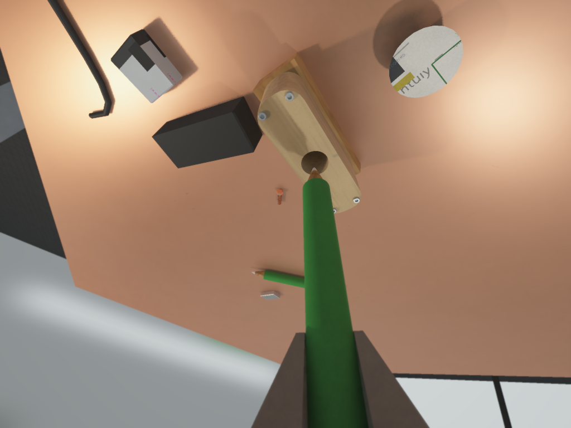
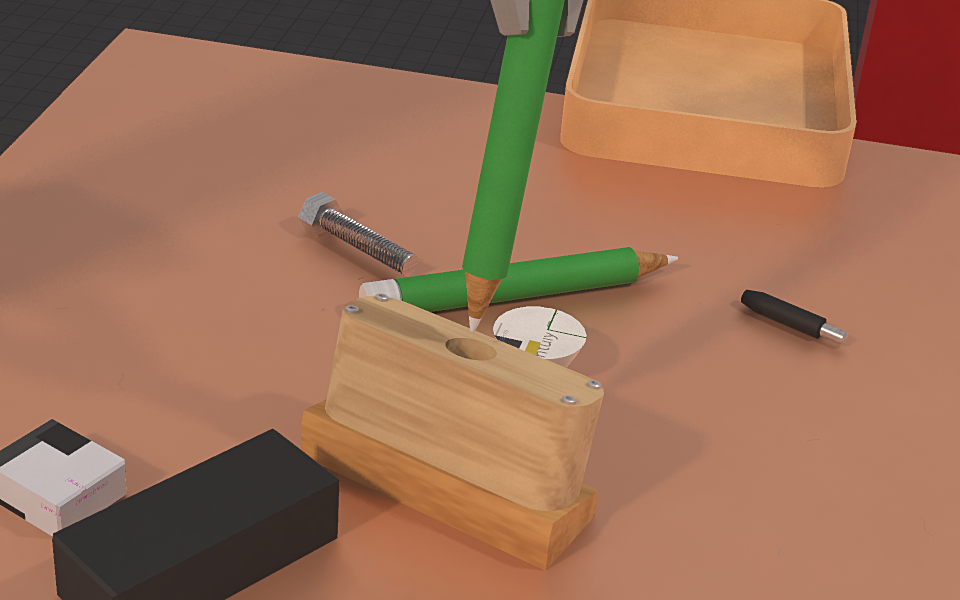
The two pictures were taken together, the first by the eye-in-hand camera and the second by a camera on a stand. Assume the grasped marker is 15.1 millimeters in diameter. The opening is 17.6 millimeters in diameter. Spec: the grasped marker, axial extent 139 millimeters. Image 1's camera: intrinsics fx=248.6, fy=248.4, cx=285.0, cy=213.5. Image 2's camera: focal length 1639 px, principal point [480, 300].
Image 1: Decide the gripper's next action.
It's lined up and straight, so guide it straight in.
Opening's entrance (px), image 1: [314, 163]
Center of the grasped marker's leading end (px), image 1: [314, 168]
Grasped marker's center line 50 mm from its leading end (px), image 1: [319, 225]
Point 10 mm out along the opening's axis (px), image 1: [315, 171]
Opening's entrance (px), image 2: [471, 348]
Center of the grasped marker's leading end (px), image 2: [472, 331]
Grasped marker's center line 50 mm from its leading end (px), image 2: [501, 189]
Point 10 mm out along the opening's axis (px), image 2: [476, 321]
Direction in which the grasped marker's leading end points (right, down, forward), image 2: [-0.19, 0.92, 0.35]
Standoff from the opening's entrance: 6.5 mm
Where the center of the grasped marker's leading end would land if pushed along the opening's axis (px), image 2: [468, 348]
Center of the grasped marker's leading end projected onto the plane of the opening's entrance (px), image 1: [313, 163]
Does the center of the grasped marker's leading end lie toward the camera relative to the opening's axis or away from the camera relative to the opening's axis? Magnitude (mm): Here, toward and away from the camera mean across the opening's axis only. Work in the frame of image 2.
Toward, 0.2 mm
